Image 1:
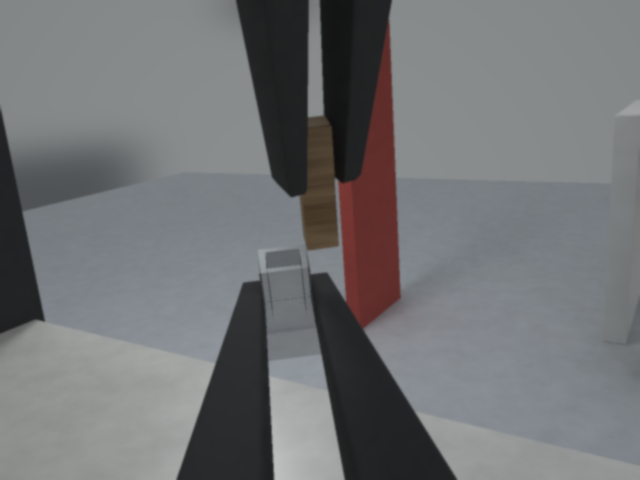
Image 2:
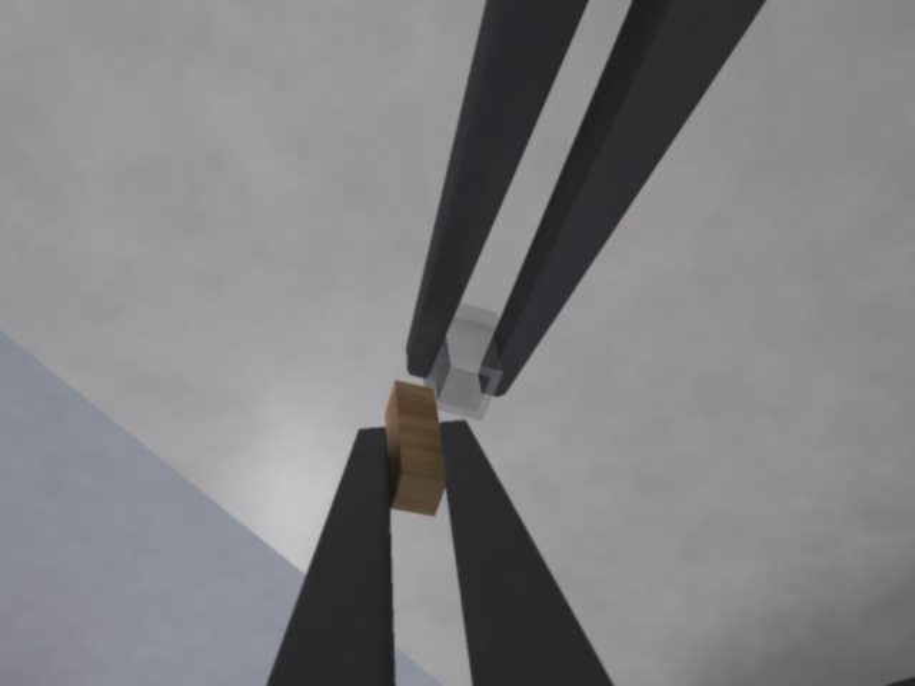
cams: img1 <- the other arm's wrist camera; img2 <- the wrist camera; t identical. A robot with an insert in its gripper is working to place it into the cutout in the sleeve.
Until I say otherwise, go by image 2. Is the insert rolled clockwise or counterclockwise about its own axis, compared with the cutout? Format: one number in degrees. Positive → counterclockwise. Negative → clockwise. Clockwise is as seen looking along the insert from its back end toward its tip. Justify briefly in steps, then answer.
Across its tip, its midline runs from (389, 396) to (428, 404)
Matched to the cutout, that would run from (389, 395) to (428, 405)
So it's rolled about 2° counterclockwise
Answer: 2

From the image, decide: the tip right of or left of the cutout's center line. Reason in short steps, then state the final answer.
Tip at (409, 400), cutout at (464, 389)
Gap along the axis ≈ 0.7 mm
Pushed straight in, it lands at (409, 398)
Its miss has a component of 56.1 px left
Scale that way ≈ 5.18 px/mm
Offset = 56.1 / 5.18 = 10.8 mm
Answer: Left

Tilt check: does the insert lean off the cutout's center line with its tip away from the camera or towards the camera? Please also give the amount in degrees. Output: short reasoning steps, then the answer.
If it were straight, the insert would be seen about 32° from end-on
It's seen about 30° from end-on
Its back end leans 32 - 30 = 2° towards the camera, so its tip points away from the camera
Answer: 2° away

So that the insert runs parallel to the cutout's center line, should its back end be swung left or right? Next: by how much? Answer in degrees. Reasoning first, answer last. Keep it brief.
Tip at (409, 400)
30 mm back along its center line: (418, 493)
If it were straight, that would be at (416, 498)
The difference has a component of 2.6 px right
At about 6.19 px/mm, that's 2.6 / 6.19 = 0.4 mm
Its back end leans asin(0.4 / 30) = 1° that way, so its tip points left
Answer: 1° left

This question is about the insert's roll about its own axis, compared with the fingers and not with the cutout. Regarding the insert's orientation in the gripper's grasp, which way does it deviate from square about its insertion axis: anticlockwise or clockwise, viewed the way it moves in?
Clockwise

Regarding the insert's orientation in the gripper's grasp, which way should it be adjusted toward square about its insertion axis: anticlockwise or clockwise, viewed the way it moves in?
Anticlockwise
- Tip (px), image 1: (320, 241)
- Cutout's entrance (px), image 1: (283, 258)
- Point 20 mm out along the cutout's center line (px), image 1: (273, 179)
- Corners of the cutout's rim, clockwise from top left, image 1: (265, 252), (298, 248), (301, 264), (266, 268)
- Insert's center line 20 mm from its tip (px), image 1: (314, 165)
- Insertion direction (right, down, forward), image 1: [0.08, 0.89, 0.45]
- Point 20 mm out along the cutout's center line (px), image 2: (475, 449)
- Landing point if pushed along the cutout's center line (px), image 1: (321, 244)

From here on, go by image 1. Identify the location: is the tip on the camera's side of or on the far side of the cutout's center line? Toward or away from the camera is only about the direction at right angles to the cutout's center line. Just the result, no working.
Far side

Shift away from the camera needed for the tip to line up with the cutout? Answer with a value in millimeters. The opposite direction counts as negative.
-5.3

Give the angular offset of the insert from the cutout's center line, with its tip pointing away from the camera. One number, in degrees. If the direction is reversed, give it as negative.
2

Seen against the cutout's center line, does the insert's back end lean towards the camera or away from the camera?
Towards

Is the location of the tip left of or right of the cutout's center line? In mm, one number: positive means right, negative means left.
9.5

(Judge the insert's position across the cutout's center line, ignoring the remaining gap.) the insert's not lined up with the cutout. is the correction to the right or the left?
to the left
